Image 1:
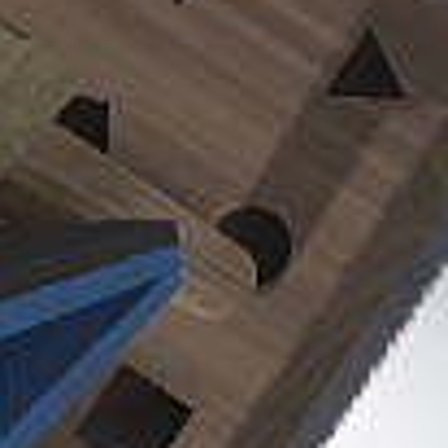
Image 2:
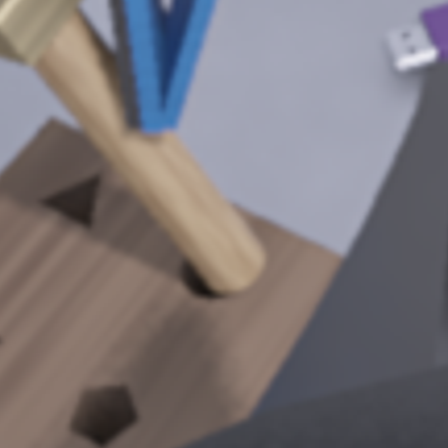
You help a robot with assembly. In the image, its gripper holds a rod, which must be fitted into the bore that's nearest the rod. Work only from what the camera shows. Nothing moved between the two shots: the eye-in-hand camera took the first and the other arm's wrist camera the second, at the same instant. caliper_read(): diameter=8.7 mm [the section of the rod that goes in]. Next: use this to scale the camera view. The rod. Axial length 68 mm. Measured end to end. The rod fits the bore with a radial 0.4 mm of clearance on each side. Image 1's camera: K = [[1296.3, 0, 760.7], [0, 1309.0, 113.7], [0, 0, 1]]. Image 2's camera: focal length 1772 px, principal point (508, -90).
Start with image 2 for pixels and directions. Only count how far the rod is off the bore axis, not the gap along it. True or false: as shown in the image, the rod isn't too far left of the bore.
True

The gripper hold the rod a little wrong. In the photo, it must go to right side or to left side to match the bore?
Left side

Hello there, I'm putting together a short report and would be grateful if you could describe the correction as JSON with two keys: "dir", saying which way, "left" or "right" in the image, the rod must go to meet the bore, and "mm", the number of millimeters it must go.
{"dir": "left", "mm": 3.1}

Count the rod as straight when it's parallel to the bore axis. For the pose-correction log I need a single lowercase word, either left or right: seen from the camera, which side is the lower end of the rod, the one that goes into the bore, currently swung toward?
right

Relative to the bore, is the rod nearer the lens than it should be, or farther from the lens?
Nearer

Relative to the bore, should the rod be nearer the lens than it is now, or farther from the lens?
Farther

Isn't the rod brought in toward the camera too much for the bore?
Yes
